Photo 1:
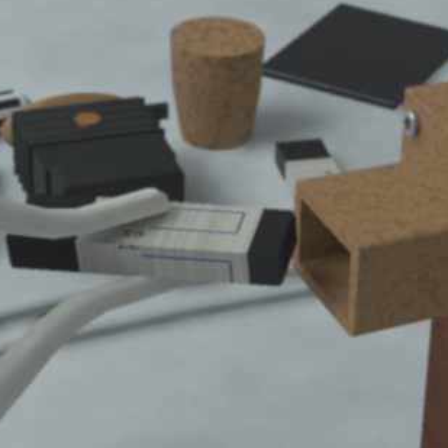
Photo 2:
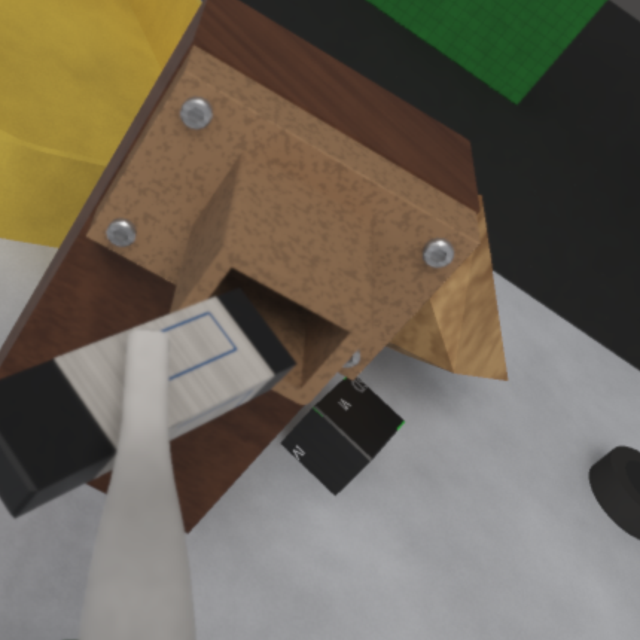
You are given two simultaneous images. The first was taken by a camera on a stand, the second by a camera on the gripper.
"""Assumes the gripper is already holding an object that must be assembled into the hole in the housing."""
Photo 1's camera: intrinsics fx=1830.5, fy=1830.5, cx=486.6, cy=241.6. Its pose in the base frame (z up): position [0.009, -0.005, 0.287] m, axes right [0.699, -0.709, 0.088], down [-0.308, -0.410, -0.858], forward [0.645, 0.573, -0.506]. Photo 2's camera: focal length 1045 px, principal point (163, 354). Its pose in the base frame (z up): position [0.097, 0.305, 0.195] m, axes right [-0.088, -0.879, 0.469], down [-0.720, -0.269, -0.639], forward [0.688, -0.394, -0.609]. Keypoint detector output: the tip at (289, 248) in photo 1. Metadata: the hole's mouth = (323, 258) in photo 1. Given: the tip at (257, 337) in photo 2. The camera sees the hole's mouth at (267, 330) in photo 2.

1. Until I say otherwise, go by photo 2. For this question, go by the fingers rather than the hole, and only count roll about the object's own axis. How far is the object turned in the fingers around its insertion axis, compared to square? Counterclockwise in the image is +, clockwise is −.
-22.9°

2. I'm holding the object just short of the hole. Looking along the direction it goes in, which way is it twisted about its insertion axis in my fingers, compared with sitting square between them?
Clockwise

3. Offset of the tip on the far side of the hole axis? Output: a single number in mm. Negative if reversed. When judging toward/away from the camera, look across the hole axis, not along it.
-3.1

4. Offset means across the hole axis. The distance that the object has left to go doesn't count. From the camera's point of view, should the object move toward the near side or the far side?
Toward the far side.

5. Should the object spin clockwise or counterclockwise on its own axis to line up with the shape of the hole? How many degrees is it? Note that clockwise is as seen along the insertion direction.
3.9° counterclockwise

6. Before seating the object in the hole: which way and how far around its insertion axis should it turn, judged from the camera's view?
counterclockwise 3.9°

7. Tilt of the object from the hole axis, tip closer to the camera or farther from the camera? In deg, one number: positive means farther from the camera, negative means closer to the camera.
12.8

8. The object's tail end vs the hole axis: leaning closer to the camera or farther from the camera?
closer

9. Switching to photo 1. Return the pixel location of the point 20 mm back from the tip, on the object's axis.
(189, 241)

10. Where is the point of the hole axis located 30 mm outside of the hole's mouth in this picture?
(179, 288)

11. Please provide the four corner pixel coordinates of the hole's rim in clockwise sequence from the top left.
(301, 197), (351, 253), (347, 319), (298, 262)

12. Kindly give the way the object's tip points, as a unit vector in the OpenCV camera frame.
[0.99, 0.07, -0.09]

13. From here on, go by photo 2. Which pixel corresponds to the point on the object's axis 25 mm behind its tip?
(151, 384)

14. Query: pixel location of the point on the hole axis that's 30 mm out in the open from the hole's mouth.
(250, 455)

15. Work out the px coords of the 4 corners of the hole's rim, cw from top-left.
(231, 266), (350, 332), (300, 389), (186, 328)

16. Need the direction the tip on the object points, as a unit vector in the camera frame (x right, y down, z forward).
[0.67, -0.28, 0.69]

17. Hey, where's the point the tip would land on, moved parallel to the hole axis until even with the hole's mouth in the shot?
(261, 314)

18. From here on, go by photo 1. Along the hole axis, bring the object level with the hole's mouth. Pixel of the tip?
(318, 242)

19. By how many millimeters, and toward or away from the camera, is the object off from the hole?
0.9 mm away from the camera.

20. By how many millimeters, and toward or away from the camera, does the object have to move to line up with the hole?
0.9 mm toward the camera.
